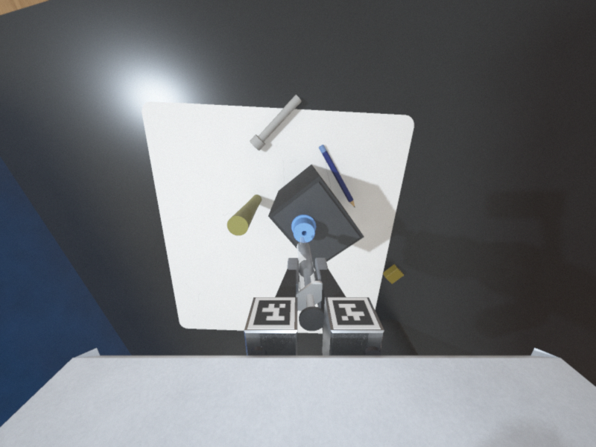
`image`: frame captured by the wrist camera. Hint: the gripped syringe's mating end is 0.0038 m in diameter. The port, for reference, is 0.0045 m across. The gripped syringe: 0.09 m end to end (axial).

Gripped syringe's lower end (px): [302, 238]
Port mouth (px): [304, 233]
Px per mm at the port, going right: 1.2
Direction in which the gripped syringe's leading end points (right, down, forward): [-0.03, -0.30, 0.95]
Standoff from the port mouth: 11.1 mm
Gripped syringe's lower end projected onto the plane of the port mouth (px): [301, 233]
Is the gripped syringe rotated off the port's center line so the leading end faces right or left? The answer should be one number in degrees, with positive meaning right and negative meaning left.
-1.8
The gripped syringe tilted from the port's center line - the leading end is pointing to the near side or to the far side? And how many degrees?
Far side, 2.6 deg
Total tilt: 3.1 deg
